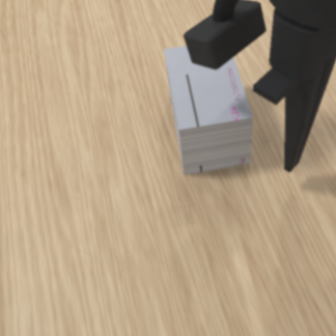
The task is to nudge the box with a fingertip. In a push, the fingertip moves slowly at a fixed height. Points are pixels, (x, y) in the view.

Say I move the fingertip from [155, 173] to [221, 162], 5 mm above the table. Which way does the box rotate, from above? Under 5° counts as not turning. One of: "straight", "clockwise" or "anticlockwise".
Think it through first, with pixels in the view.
In the view, it goes mostly right.
The center of mass is at [206, 105]. Projected to the push's height, it's at [207, 124].
The push's line passes below the center of mass.
Pushing right, below the center of mass, turns it counterclockwise.
Answer: anticlockwise
